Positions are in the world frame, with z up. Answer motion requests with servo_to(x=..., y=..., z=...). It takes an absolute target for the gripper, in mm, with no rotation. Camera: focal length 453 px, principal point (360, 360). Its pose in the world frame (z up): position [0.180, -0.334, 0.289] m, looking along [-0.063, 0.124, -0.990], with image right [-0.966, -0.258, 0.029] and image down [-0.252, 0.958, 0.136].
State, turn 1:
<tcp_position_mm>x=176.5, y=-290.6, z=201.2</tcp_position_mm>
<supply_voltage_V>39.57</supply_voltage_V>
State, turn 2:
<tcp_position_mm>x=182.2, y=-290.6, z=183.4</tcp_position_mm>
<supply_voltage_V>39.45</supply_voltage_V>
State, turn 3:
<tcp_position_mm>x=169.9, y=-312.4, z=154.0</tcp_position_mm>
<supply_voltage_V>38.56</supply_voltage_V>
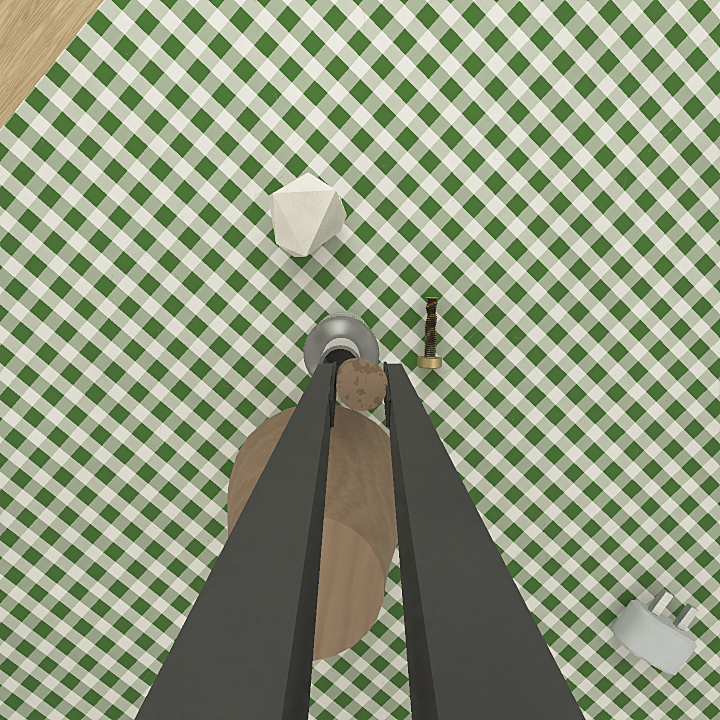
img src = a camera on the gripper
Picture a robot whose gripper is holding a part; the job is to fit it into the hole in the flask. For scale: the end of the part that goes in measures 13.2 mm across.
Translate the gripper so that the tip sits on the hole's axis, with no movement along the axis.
servo_to(x=174.8, y=-311.2, z=154.0)

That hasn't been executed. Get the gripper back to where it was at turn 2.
servo_to(x=182.2, y=-290.6, z=183.4)

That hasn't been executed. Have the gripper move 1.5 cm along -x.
servo_to(x=154.9, y=-312.4, z=154.0)
